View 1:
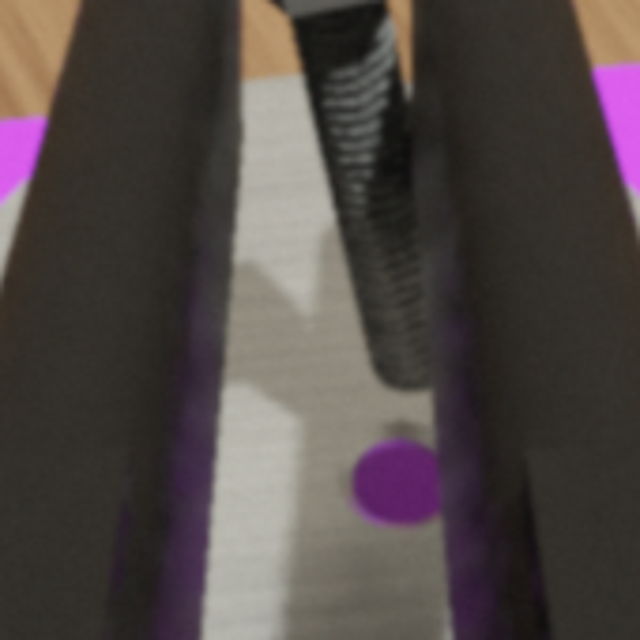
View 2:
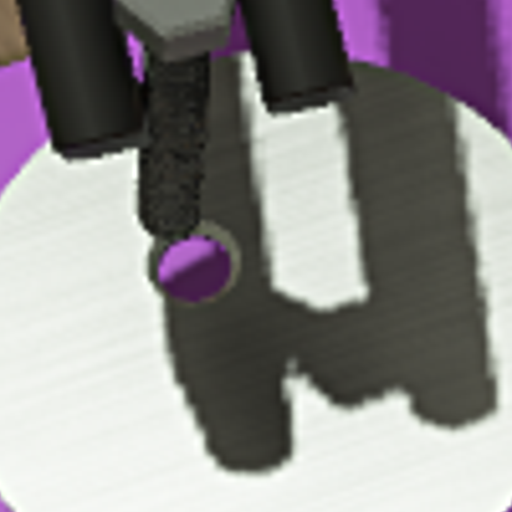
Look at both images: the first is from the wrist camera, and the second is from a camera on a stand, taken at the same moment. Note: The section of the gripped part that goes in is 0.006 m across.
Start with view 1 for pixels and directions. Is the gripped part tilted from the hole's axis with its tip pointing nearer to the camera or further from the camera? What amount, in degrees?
nearer, 2°

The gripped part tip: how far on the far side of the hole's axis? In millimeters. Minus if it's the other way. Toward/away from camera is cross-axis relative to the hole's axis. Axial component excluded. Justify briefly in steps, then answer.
View 1: tip at [415, 360], hole at [401, 473]
View 2: tip at [169, 213], hole at [193, 263]
Let g be the gap along the axis, d the offset away from view 1's camera, and s the offset to the right in view 1
s ≈ 0.7 mm
In view 1 it looks 7.1 mm out along the axis: 0.58 g + 0.82 d = 7.1
In view 2 it looks 4.8 mm out along the axis: 0.49 g - 0.87 d + 0.1 s = 4.8
Solving: g = 11.1 mm, d = 0.8 mm
=> +0.8

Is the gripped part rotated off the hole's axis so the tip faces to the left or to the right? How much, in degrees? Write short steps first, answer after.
Tip at [415, 360]
30 mm back along its center line: [341, 23]
If it were straight, that would be at [427, 33]
The difference has a component of 86.1 px to the left
At about 17.44 px/mm, that's 86.1 / 17.44 = 4.9 mm
Its rear end leans asin(4.9 / 30) = 9° that way, so its tip points to the right
=> right, 9°
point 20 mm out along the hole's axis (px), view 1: [407, 282]
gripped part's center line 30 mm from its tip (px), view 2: [176, 40]
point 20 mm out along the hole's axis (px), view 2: [160, 153]
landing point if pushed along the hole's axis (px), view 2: [187, 273]
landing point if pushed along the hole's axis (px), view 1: [412, 463]

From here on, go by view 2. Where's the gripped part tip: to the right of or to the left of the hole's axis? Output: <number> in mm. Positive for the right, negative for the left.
-0.8

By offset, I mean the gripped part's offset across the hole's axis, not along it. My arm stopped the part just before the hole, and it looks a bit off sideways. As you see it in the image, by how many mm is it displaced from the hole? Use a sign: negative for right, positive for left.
+0.8 mm
